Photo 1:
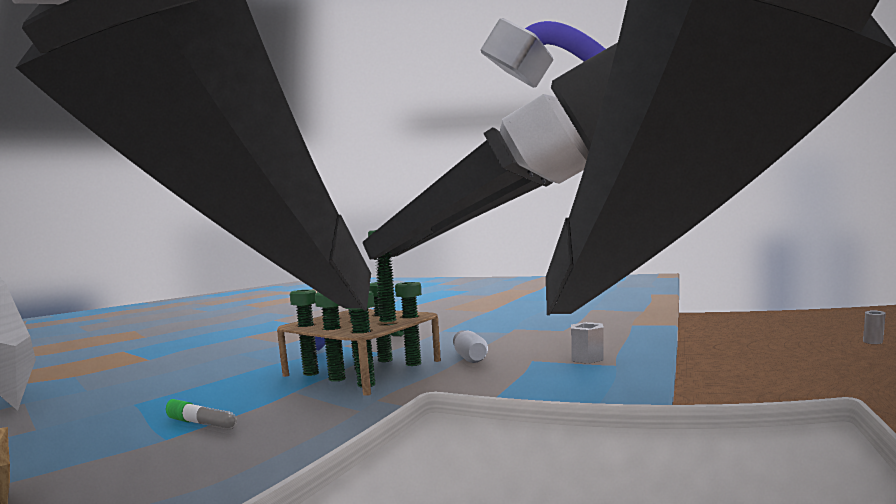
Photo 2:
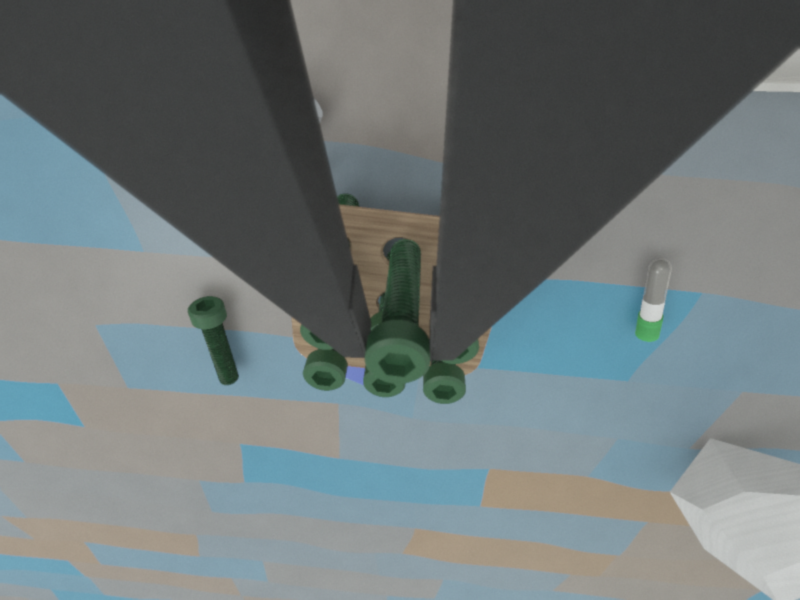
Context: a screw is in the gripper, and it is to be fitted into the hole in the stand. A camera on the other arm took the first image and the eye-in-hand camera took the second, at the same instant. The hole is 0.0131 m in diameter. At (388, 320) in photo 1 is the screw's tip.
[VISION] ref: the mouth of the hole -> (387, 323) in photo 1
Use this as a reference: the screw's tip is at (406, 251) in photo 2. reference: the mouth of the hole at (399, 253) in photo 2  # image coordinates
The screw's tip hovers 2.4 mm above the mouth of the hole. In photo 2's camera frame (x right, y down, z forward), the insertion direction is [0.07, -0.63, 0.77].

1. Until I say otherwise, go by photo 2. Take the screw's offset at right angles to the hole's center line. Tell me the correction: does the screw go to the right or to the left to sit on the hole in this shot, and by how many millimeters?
To the left, 2.6 millimeters
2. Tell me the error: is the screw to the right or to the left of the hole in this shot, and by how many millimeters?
To the right, 2.6 millimeters
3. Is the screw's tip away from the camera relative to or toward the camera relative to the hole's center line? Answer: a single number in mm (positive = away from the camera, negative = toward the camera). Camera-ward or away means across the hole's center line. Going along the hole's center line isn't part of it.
-2.7
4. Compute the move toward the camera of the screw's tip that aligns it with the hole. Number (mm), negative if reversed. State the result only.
-2.7
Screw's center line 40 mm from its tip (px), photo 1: (383, 259)
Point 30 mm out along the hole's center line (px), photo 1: (384, 278)
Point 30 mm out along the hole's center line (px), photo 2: (394, 301)
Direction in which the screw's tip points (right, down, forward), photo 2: [0.07, -0.63, 0.77]
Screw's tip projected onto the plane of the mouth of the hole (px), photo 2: (406, 248)
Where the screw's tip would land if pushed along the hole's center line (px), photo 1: (388, 324)
